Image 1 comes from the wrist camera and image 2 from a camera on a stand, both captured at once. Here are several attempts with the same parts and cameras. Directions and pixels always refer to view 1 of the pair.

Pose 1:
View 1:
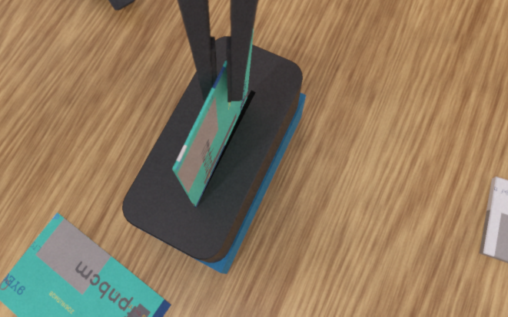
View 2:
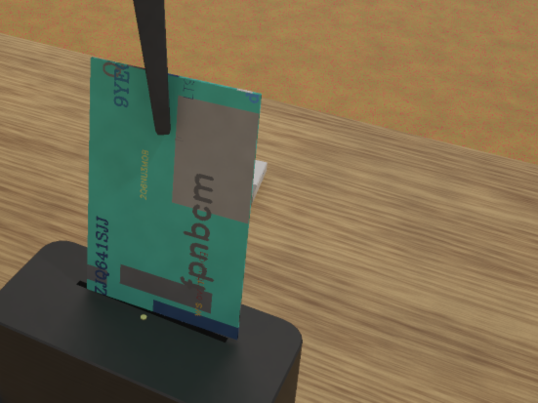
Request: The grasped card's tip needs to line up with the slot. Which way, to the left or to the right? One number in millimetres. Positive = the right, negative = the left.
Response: 3

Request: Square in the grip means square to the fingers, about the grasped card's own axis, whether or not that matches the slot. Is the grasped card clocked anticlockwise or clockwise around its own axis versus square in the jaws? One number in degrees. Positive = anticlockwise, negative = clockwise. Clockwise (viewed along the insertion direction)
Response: -24

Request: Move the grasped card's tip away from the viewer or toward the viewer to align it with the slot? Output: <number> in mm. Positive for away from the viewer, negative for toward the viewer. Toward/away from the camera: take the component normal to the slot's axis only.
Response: 3

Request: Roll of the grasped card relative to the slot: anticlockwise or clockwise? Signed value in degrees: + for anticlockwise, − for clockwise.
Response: 3

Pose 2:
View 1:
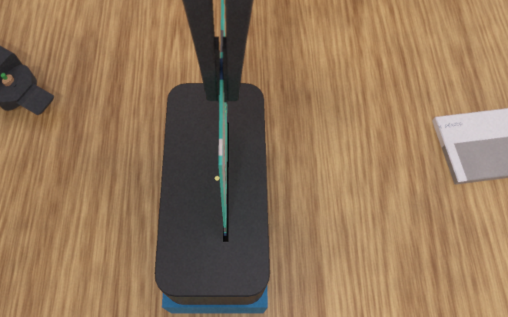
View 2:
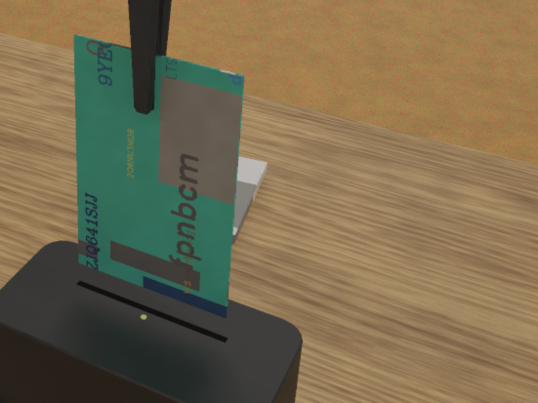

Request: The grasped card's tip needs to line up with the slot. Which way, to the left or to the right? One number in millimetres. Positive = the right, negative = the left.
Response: 0

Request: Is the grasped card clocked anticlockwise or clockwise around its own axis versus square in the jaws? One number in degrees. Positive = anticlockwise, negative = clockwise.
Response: 0

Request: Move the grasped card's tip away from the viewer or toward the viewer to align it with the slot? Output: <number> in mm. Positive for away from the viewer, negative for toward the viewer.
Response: 0

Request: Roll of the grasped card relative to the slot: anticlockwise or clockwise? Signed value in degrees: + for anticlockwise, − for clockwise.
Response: 0
